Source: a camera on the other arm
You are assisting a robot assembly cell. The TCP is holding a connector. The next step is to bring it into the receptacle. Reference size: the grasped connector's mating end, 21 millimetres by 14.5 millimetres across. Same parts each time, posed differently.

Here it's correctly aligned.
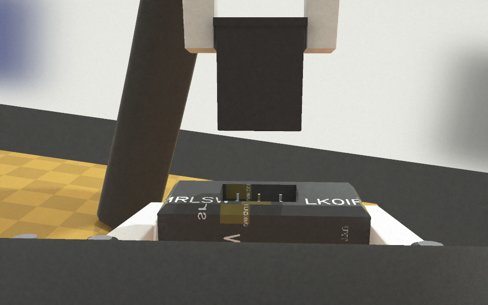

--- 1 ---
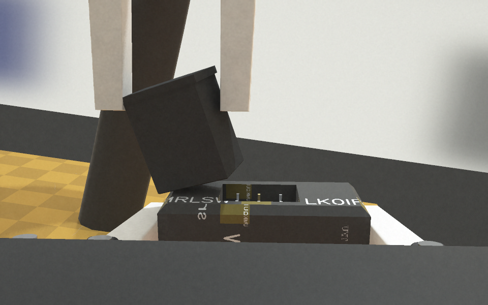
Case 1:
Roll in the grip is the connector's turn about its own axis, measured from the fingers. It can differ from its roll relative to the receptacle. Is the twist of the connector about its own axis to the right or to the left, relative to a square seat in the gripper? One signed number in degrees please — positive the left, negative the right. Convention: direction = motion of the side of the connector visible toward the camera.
15
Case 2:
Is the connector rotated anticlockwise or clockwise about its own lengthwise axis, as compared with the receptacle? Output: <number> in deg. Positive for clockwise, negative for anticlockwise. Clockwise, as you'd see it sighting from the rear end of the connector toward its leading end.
15
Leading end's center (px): (202,177)
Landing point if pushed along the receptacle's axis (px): (202,190)

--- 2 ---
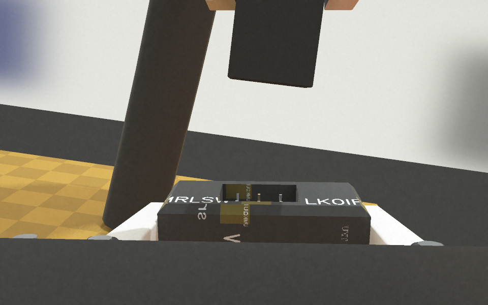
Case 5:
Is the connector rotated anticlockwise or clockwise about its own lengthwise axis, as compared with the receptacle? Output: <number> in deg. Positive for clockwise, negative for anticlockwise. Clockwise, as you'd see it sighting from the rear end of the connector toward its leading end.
-2
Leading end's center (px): (268,83)
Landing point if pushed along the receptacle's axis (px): (267,192)

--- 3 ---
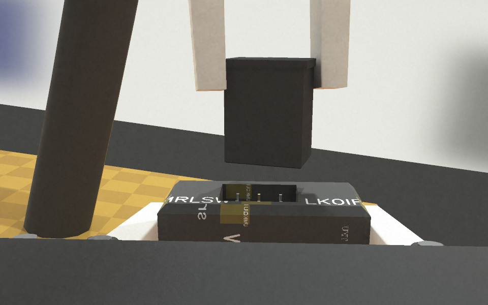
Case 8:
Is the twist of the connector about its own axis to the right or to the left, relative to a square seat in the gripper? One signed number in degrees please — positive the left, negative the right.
27
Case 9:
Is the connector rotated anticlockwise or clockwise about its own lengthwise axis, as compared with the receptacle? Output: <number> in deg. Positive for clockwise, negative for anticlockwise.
15
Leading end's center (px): (268,159)
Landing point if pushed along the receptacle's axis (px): (268,188)

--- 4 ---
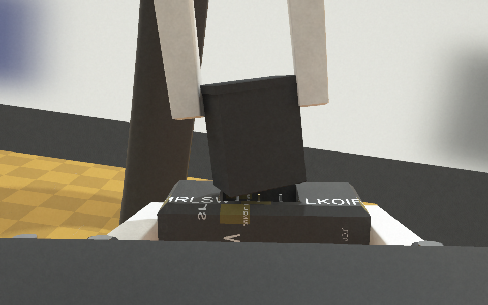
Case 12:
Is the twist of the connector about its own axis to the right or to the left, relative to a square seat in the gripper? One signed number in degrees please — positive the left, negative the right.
-23
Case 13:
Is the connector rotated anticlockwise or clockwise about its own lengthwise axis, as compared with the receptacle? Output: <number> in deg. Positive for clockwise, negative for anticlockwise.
-23
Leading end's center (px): (258,184)
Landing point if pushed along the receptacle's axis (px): (258,196)

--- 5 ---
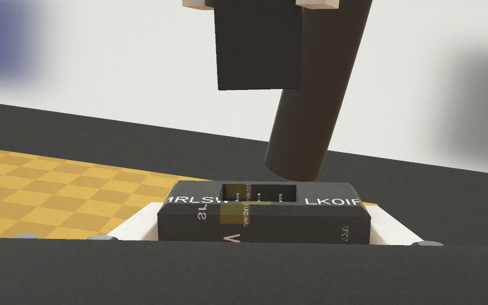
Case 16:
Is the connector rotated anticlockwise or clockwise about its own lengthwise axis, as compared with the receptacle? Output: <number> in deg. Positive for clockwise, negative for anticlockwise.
0
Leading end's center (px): (260,84)
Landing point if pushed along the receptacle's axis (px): (259,189)

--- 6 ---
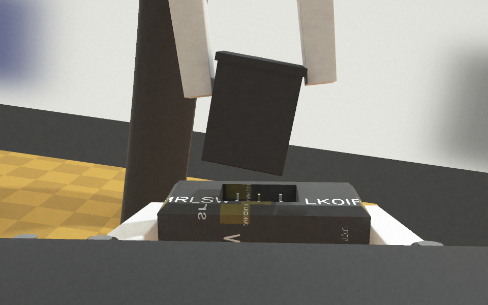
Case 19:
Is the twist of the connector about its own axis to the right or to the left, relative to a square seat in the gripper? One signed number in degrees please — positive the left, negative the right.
3
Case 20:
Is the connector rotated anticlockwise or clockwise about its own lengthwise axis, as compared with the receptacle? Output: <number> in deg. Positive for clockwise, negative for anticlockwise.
3
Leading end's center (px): (243,161)
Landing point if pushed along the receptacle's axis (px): (243,193)

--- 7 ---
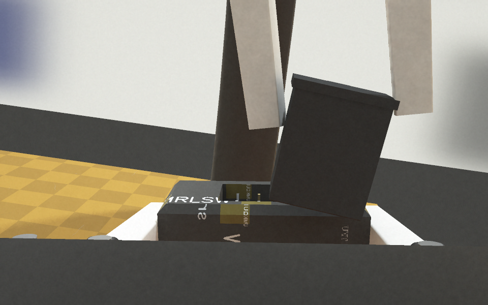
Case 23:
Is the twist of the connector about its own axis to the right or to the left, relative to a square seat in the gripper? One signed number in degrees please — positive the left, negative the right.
-9
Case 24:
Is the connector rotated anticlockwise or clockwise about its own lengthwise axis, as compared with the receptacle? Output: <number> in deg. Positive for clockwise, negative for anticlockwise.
2
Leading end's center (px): (312,200)
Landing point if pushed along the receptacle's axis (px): (312,216)
